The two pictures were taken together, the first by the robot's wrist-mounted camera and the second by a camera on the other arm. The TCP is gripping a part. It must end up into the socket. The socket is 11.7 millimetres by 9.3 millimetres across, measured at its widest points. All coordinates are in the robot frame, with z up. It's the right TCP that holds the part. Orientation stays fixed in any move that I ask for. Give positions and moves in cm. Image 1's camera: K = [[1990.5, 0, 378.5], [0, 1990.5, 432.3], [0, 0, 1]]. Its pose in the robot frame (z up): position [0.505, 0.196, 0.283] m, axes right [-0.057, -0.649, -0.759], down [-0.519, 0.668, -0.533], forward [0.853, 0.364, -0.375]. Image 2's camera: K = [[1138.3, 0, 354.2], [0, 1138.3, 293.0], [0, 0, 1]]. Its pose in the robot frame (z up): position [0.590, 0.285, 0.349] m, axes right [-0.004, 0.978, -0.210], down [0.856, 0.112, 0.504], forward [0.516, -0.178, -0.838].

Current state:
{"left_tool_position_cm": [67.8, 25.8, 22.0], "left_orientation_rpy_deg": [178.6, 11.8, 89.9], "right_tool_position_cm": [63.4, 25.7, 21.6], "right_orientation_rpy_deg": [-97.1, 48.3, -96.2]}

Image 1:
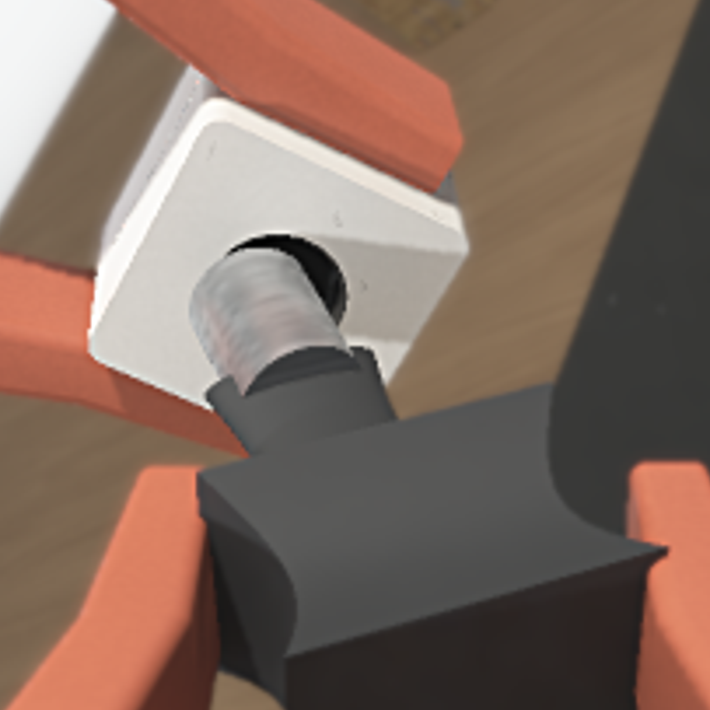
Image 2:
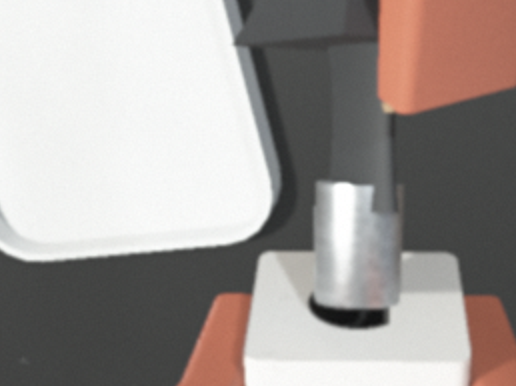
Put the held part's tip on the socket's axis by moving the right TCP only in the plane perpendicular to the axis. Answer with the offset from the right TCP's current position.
[0.0, -0.1, -0.3]
